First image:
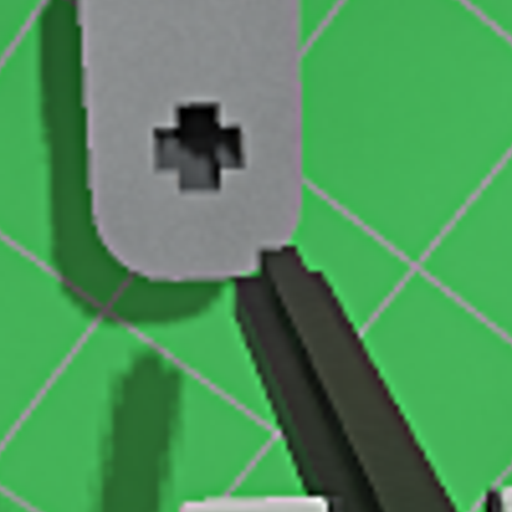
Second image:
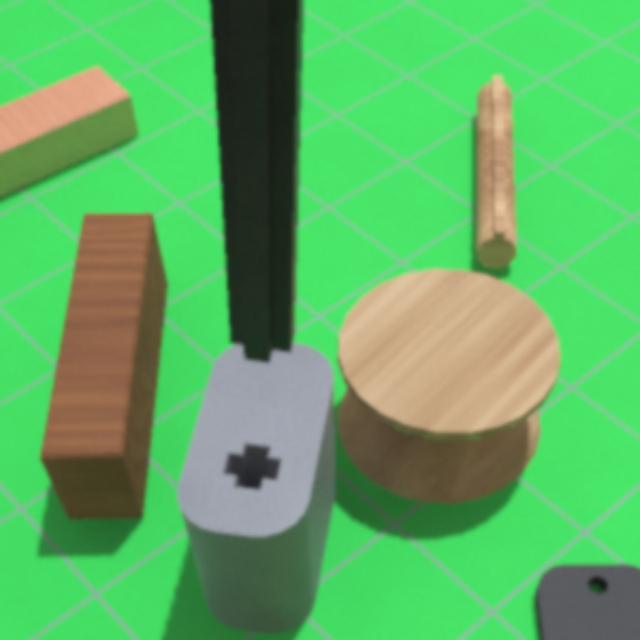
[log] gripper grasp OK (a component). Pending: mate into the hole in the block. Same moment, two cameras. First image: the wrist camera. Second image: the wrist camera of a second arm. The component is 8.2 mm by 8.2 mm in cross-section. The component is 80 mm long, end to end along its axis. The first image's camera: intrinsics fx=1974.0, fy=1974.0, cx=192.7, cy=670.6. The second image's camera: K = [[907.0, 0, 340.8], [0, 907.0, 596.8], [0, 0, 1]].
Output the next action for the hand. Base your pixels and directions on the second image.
Tilt the component's rear end 3.9 deg left, pivoting on its tip. Shift the component 4.0 mm left and 6.1 mm to the far side. Then guide it straight in.

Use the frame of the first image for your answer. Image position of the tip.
(277, 291)

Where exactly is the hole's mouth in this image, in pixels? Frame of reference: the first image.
(199, 149)

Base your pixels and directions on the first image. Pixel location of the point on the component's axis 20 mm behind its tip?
(312, 365)

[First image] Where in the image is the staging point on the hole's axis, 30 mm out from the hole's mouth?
(211, 228)

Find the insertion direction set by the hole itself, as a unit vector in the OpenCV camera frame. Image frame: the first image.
[-0.04, -0.47, 0.88]

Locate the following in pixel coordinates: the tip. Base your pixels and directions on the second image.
(262, 338)

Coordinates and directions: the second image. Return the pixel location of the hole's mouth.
(252, 466)

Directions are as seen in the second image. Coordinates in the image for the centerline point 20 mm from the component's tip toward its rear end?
(260, 211)

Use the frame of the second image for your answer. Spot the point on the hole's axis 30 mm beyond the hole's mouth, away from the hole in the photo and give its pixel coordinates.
(232, 335)

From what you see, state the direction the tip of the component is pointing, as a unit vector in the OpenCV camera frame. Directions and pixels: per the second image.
[-0.07, 0.47, 0.88]

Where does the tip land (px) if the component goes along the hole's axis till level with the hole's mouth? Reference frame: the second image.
(279, 492)

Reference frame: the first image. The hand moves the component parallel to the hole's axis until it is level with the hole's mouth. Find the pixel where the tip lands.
(253, 191)
